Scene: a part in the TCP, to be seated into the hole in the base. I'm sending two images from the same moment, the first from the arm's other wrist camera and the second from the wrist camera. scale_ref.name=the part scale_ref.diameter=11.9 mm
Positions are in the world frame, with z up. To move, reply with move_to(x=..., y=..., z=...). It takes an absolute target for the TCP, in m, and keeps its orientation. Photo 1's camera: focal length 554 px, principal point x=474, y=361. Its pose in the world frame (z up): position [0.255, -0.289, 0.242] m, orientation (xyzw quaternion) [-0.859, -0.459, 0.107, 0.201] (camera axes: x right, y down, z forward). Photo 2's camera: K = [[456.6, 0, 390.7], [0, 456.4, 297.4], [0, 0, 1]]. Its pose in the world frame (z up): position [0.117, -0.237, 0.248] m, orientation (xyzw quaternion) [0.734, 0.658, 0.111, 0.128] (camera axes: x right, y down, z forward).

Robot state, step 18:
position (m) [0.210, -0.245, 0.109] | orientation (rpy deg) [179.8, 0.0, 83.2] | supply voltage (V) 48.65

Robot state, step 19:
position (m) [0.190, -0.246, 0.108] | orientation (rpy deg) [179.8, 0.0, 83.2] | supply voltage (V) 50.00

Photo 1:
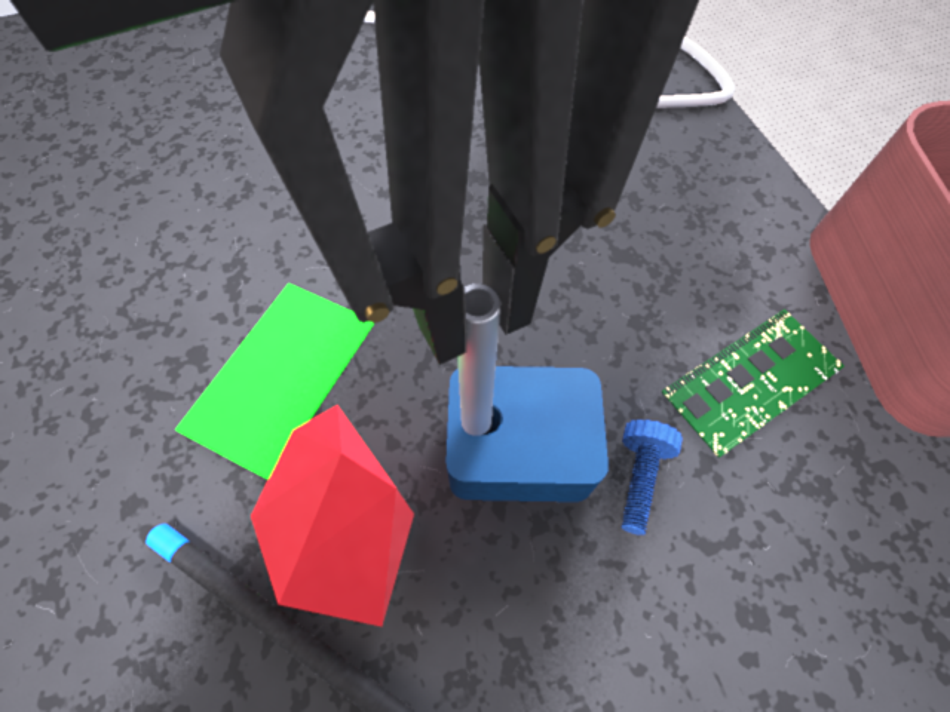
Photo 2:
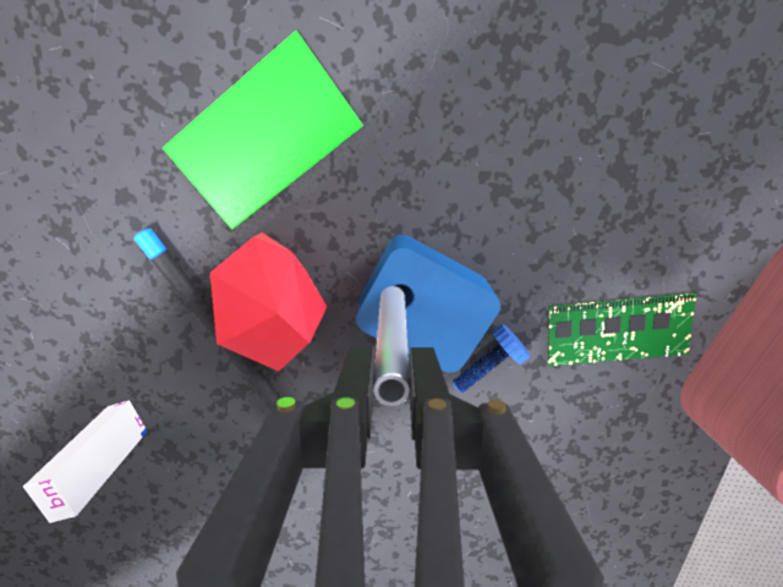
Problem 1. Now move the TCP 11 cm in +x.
move_to(x=0.300, y=-0.246, z=0.108)
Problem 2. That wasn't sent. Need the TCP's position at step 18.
[0.210, -0.245, 0.109]
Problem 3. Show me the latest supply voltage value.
50.00 V
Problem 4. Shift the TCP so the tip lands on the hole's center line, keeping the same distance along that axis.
move_to(x=0.191, y=-0.242, z=0.108)
